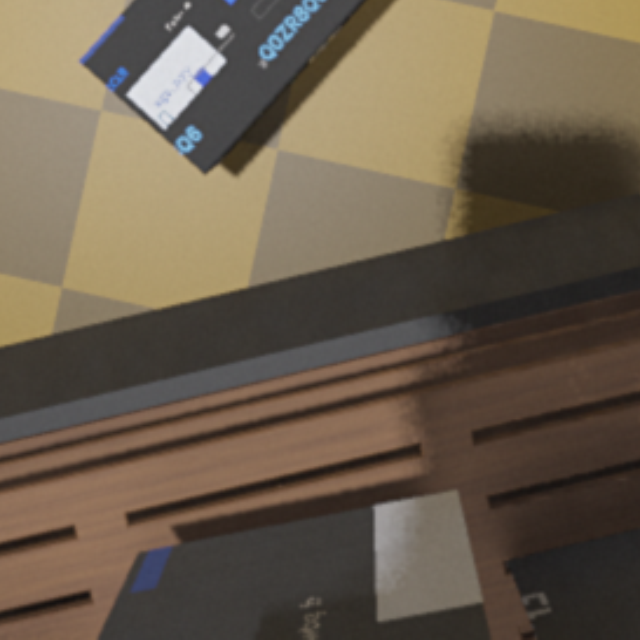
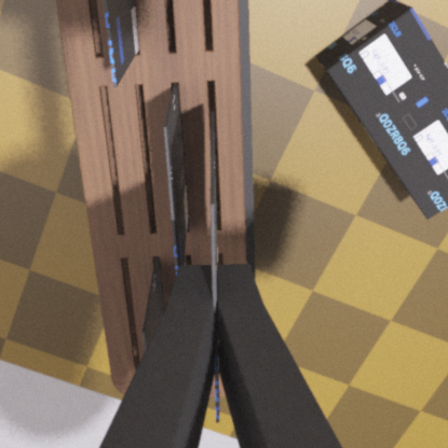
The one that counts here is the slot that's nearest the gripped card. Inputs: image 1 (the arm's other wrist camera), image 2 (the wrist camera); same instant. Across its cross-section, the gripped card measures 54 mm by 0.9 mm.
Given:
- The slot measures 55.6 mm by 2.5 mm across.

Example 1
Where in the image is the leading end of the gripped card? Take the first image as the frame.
x=296, y=523
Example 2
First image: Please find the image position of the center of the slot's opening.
x=273, y=485
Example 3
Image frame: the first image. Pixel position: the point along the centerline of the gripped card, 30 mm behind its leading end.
x=283, y=611
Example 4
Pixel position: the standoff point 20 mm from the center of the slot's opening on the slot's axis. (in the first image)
x=268, y=529
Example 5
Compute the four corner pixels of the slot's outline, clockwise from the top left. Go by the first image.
x=125, y=513, x=419, y=443, x=423, y=456, x=128, y=526
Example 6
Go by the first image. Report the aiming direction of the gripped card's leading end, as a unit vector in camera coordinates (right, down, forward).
[0.06, 0.00, 1.00]
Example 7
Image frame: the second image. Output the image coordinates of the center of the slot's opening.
x=214, y=159
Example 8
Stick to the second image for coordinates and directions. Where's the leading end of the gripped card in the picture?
x=214, y=192
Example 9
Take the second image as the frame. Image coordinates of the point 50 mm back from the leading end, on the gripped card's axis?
x=214, y=253
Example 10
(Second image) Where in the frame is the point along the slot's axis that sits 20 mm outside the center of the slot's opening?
x=214, y=179
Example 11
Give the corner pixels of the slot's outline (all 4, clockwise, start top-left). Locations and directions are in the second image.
x=207, y=81, x=214, y=80, x=221, y=230, x=215, y=230
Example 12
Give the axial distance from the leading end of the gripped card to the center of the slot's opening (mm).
19.6 mm
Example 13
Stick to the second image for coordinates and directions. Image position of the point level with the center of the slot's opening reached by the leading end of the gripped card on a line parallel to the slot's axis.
x=214, y=172
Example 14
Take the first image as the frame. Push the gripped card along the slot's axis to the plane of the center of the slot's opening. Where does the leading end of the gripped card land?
x=299, y=481
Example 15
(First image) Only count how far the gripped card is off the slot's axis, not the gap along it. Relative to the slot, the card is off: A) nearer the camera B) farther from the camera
A
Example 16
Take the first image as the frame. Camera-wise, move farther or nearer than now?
Farther
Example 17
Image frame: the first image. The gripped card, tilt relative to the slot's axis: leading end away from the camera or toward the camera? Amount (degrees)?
toward, 1 deg
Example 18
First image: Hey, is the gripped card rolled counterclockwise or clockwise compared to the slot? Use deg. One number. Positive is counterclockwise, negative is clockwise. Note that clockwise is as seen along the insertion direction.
-1
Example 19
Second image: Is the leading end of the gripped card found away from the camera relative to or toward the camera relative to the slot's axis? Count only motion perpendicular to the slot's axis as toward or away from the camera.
away
